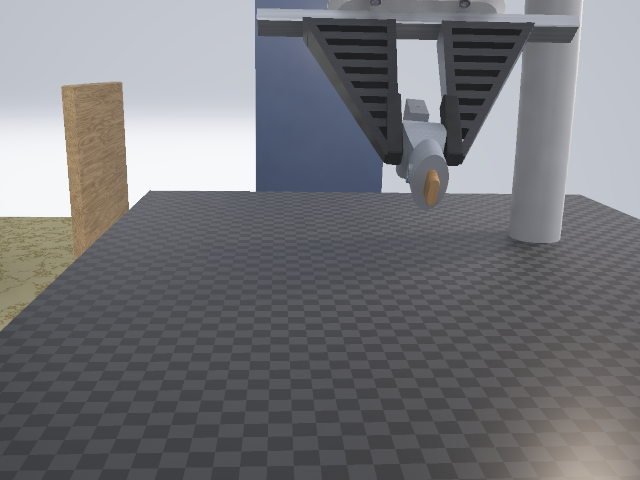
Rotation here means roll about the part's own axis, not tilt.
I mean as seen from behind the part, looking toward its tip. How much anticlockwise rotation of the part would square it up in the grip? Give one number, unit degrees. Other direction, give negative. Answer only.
-4
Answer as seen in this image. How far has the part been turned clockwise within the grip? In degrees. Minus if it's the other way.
4
